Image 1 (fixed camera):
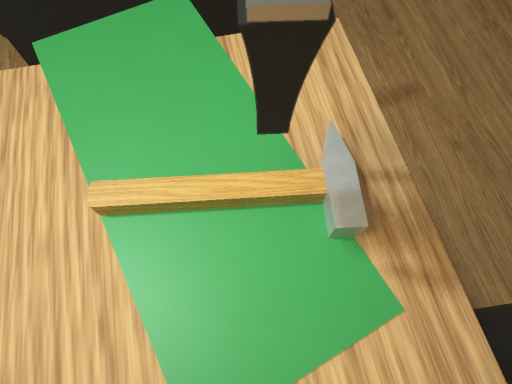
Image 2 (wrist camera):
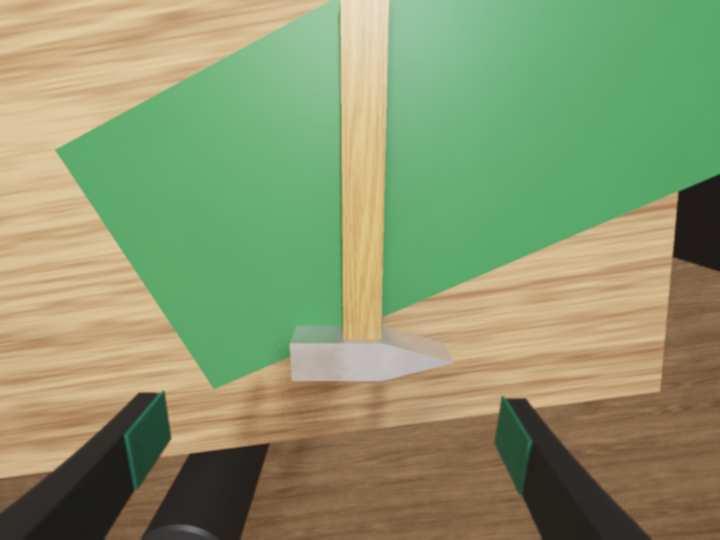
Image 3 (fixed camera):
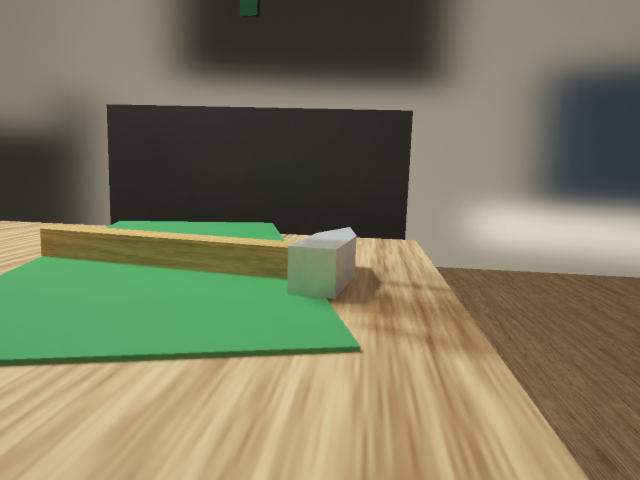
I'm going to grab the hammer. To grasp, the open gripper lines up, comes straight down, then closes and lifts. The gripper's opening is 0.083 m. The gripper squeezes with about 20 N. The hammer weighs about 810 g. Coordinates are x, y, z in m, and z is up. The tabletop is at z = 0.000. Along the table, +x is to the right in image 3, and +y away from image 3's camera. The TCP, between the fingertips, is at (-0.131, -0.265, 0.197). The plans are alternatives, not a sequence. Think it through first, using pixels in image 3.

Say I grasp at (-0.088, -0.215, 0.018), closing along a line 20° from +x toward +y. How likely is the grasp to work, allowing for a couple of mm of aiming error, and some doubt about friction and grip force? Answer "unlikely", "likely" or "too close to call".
Open fingertips: (236, 241) and (329, 239)
Their height above the table: 0.018 m
Way in: clear.
Between the pads: nothing. They close 0.007 m to the side of it.
Answer: unlikely

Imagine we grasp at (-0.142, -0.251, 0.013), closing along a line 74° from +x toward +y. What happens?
Open fingertips: (183, 260) and (236, 244)
Their height above the table: 0.013 m
Way in: clear.
The fingers overlap it by 0.011 m from their tips.
Width at the pads: 0.027 m
Once gripped, the pads press on it head-on.
Weight: about 810 g
Center of mass: (309, 257), 0.082 m horizontally from the middle of where it's gripped
That's more twist than the pads can resist.
Answer: It swings in the fingers, since they grip too far from its center of mass.
